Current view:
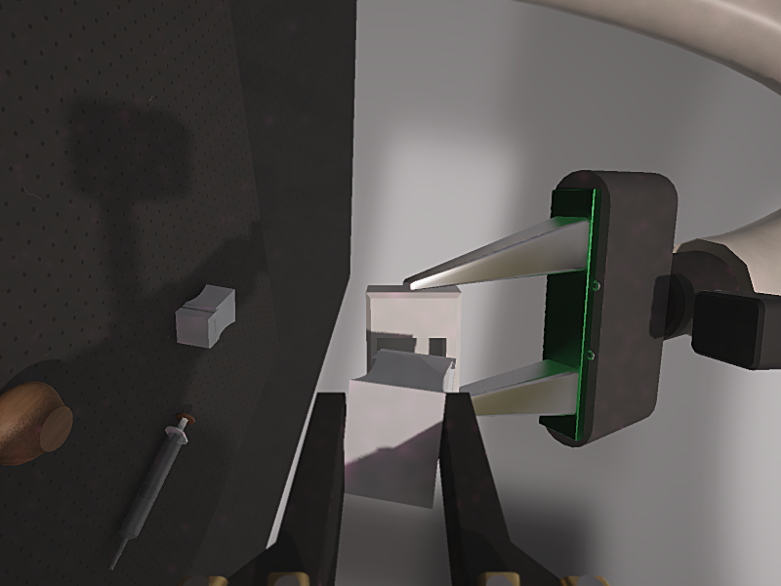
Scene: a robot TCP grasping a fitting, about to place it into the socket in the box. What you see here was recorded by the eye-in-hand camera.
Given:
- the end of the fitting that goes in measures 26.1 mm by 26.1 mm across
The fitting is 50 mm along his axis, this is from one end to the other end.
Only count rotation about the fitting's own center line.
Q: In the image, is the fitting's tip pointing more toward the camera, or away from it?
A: away
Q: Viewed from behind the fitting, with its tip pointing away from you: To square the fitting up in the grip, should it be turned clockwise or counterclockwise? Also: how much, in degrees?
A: 5.6° counterclockwise
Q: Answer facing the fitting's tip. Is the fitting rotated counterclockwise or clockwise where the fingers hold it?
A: counterclockwise
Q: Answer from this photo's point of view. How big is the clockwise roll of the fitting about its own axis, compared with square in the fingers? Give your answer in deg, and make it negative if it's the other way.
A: +5.6
